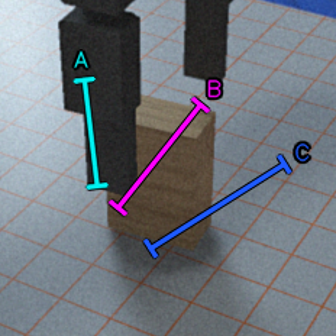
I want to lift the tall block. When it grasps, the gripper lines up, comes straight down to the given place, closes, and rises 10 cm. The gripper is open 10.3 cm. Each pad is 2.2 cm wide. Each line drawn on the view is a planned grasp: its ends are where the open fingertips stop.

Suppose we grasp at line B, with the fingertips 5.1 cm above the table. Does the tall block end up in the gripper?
Yes.
